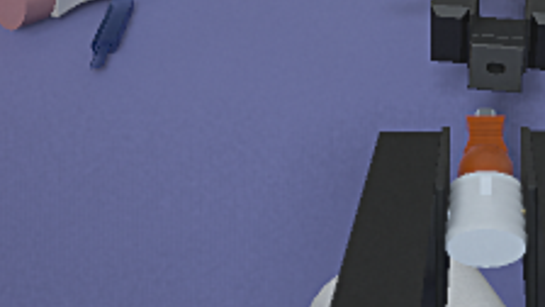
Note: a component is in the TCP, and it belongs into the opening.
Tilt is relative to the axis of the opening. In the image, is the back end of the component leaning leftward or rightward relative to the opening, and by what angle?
Rightward, 2.4°

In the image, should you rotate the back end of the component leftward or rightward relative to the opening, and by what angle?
Leftward, 2.4°

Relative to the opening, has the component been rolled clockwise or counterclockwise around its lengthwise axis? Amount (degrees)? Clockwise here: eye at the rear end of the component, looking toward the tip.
Can't tell exactly from this view: probably between 22.0° clockwise and 12.0° counterclockwise. I'd look again from closer, or from another side.

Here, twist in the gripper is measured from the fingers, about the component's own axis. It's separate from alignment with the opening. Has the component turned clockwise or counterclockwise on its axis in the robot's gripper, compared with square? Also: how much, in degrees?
Hard to tell from this view: somewhere between 26.0° clockwise and 8.0° counterclockwise. I'd look again from closer, or from another side.

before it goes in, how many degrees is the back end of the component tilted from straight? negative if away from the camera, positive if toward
+3.3°

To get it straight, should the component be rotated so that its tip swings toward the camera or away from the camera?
Toward the camera

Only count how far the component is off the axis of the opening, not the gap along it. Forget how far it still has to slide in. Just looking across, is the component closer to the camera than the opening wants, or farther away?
farther away

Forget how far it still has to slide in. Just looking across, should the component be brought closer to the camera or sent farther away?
closer
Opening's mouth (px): [495, 68]
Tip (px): [485, 112]
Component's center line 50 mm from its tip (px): [486, 229]
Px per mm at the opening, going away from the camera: 4.8
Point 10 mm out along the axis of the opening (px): [494, 84]
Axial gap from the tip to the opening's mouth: 20 mm
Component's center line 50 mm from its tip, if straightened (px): [467, 250]
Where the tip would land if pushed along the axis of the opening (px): [490, 78]
